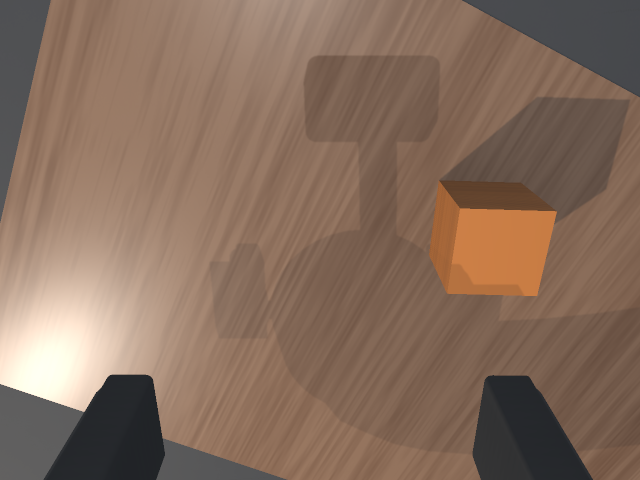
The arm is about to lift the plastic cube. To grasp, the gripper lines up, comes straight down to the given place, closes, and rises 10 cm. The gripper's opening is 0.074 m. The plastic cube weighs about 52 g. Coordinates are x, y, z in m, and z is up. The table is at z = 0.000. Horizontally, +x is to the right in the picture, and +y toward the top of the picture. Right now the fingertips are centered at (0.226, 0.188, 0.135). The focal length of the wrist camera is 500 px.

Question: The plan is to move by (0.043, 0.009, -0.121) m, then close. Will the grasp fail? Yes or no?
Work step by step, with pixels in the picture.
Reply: Open fingertips: (331, 205) and (496, 206)
Their height above the table: 0.014 m
Way in: a finger hits the plastic cube at (515, 253).
Answer: Yes

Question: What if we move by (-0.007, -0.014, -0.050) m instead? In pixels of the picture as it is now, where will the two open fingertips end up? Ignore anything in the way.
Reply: (188, 343) and (408, 343)

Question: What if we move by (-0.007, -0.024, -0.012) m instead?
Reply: (157, 452) and (427, 453)

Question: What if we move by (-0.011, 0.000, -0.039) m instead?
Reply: (162, 324) and (404, 324)

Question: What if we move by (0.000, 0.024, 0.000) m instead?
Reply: (145, 328) and (491, 329)
